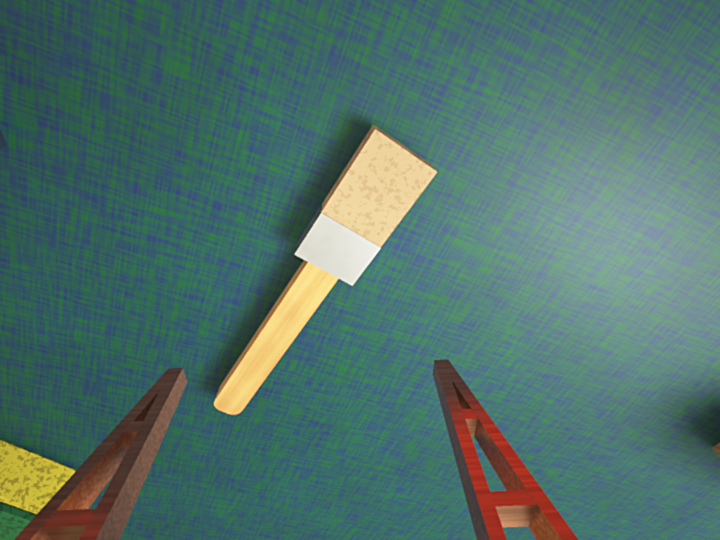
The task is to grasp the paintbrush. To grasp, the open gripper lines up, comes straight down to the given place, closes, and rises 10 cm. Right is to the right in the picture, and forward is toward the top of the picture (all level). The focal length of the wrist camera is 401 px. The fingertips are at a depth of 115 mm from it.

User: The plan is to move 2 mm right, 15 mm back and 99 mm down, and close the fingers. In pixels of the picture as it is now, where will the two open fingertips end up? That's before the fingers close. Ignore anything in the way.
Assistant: (259, 258) and (396, 255)

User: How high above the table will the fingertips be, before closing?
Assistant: 6 mm

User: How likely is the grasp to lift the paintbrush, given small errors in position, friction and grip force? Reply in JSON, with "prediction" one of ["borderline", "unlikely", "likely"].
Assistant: {"prediction": "likely"}

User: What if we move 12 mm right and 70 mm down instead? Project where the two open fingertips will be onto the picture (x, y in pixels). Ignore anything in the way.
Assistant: (266, 258) and (427, 254)
